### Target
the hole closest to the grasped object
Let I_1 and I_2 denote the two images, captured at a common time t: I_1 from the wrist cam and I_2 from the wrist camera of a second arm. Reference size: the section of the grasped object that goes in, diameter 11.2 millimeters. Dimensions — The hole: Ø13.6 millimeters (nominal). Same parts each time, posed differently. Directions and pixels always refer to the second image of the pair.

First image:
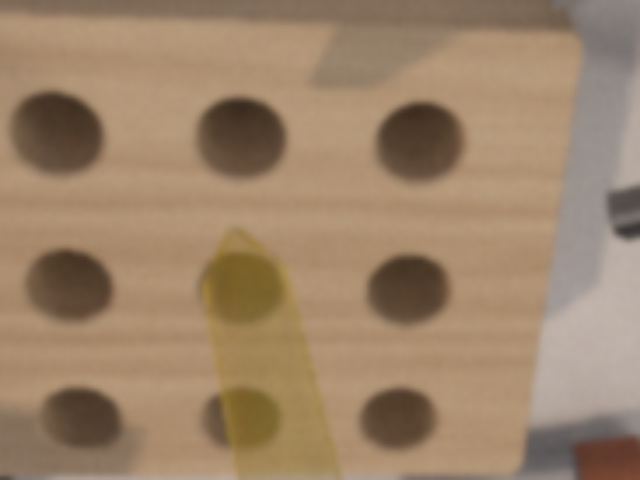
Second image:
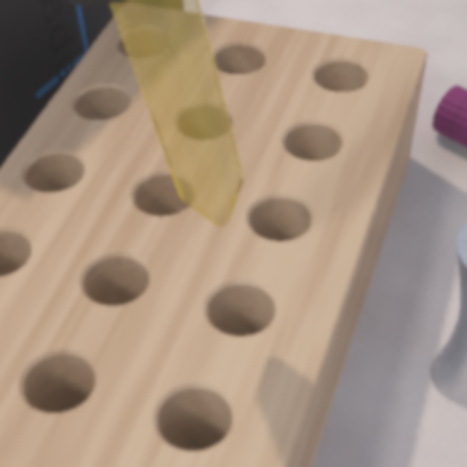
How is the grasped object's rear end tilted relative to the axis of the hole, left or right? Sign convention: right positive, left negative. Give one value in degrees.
-9

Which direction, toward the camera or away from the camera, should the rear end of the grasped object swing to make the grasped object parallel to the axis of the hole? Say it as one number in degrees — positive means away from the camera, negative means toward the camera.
7

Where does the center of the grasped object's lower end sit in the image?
[221, 220]

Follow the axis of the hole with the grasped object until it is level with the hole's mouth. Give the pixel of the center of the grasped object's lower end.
[226, 303]

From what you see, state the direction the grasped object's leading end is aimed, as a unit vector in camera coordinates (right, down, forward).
[0.18, 0.48, 0.86]

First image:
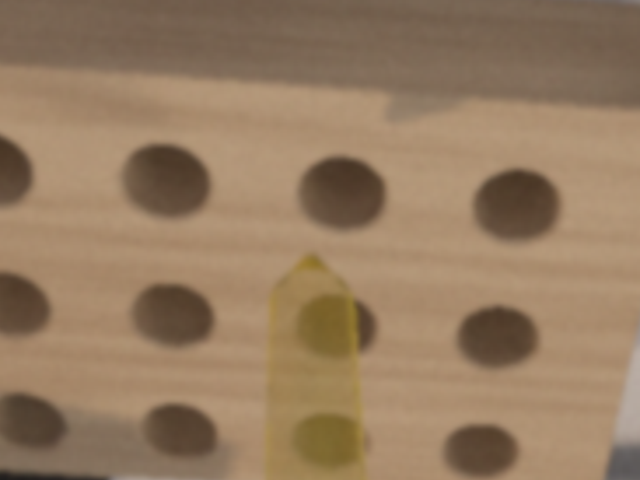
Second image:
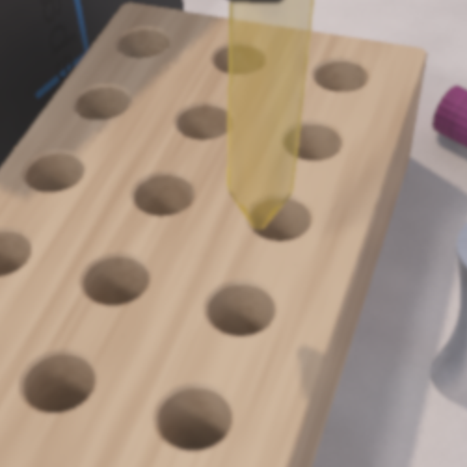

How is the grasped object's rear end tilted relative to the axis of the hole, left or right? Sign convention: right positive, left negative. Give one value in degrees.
3

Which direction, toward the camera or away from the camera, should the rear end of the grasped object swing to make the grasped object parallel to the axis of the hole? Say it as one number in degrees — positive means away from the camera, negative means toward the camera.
7

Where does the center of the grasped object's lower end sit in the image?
[258, 223]

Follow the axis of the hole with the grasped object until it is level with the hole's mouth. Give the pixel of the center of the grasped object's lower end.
[259, 298]

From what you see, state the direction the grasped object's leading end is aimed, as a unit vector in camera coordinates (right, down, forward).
[-0.02, 0.50, 0.87]
